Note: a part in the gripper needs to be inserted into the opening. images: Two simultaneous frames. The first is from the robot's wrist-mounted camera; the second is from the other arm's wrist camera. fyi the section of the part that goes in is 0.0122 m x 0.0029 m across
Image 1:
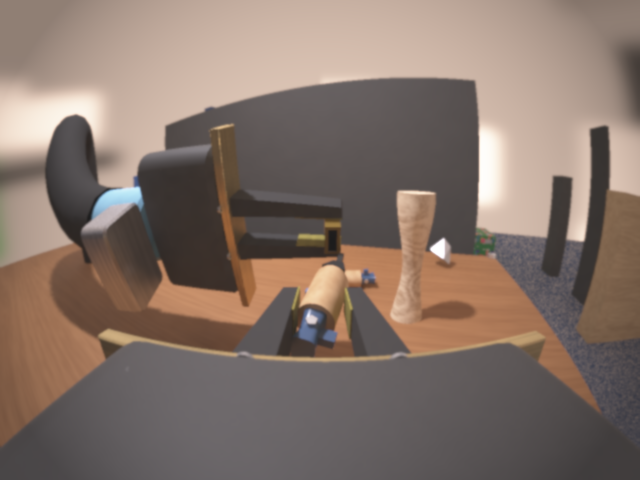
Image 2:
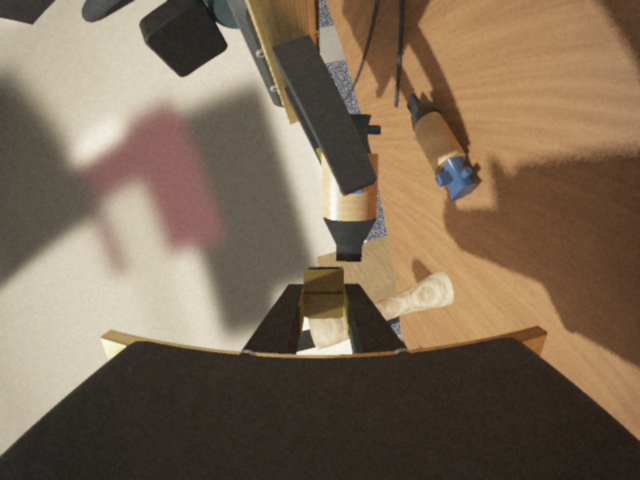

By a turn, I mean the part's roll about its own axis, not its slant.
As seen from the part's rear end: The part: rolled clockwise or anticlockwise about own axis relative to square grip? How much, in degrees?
clockwise, 5°

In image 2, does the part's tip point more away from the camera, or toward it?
away
